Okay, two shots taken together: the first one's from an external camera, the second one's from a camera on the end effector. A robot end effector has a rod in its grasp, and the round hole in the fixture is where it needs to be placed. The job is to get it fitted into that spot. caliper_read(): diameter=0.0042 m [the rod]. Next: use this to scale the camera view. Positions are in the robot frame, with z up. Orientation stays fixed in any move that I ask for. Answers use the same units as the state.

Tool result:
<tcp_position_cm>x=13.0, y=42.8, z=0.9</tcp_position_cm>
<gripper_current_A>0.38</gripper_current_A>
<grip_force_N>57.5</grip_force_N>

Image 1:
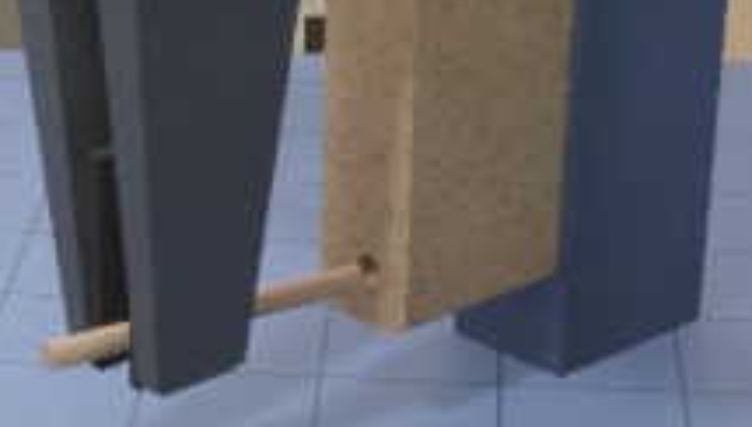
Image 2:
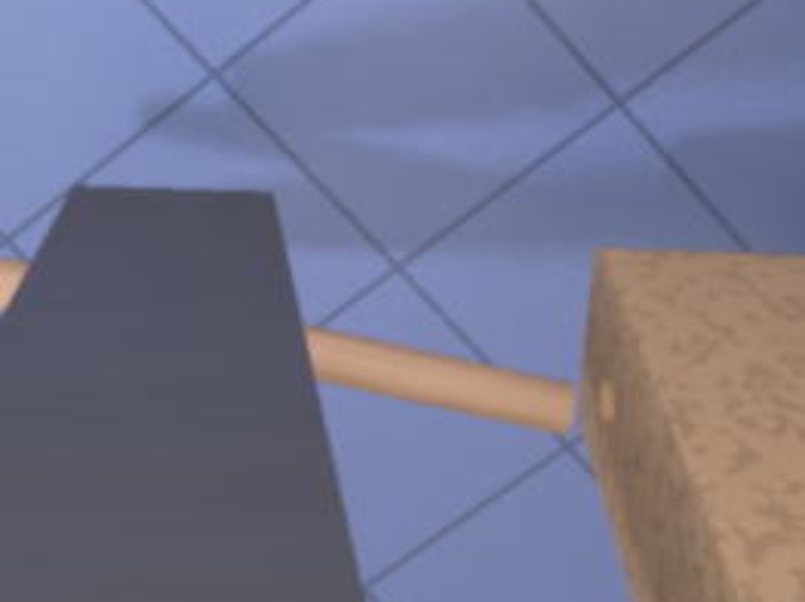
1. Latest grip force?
57.5 N

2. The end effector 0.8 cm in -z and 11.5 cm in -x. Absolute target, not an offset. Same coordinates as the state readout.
x=1.5, y=42.8, z=0.1
